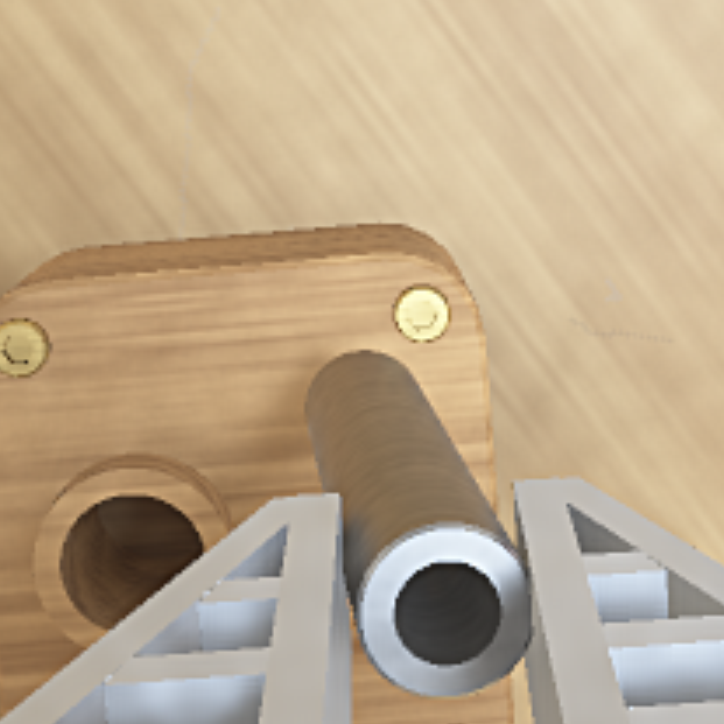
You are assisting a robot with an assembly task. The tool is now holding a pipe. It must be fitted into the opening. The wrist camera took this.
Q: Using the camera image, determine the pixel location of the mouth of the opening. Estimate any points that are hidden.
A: (133, 565)

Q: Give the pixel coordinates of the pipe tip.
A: (364, 408)

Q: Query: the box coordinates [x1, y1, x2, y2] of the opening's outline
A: [60, 494, 206, 635]

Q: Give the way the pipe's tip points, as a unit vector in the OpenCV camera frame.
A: [-0.13, -0.14, 0.98]

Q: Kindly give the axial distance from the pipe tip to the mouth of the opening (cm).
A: 0.7 cm

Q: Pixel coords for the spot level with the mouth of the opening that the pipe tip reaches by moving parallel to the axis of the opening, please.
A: (363, 392)

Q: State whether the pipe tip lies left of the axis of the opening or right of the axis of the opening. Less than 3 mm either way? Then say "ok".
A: right

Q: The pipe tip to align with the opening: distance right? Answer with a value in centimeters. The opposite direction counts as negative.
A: -2.0

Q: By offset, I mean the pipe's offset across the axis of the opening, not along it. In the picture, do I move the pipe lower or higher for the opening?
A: Move it lower in the picture.

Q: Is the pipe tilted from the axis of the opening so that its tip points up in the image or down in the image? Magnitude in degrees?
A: 0°

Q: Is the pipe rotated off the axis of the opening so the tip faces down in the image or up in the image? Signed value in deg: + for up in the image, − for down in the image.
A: 0

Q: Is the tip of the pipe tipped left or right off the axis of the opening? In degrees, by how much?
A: left, 4°

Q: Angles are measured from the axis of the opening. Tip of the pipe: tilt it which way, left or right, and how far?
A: 4° to the right
